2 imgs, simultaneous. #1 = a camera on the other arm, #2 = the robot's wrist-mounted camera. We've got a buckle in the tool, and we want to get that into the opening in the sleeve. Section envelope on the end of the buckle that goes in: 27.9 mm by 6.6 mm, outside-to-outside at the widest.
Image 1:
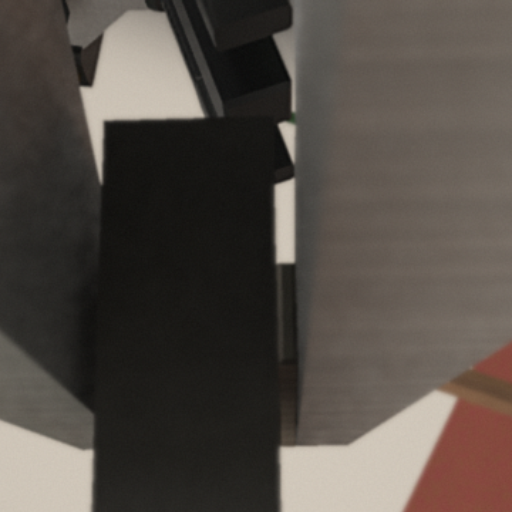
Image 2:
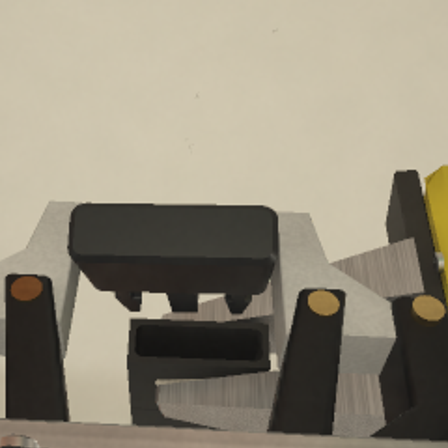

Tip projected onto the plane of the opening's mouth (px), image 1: (262, 242)

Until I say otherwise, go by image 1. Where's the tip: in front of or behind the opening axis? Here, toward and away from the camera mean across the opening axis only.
Behind
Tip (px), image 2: (185, 298)
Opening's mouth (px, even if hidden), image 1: (208, 225)
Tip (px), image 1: (260, 114)

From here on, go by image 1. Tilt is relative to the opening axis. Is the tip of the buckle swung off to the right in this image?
Yes.

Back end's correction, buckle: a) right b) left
a
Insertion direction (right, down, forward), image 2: [-0.01, 0.56, 0.83]

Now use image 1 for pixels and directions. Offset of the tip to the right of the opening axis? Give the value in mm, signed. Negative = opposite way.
4.6

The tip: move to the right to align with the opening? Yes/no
No
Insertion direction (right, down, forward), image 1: [0.01, 0.97, -0.24]
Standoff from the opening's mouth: 12.6 mm
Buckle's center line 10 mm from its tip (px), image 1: (225, 30)
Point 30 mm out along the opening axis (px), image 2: (206, 274)
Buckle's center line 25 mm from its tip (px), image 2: (180, 271)
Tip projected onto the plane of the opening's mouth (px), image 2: (183, 324)

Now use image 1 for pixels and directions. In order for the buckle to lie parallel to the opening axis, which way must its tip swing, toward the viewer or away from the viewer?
Away

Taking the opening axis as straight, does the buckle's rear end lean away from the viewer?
Yes
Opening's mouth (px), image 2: (198, 342)

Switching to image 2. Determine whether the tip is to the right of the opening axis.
No
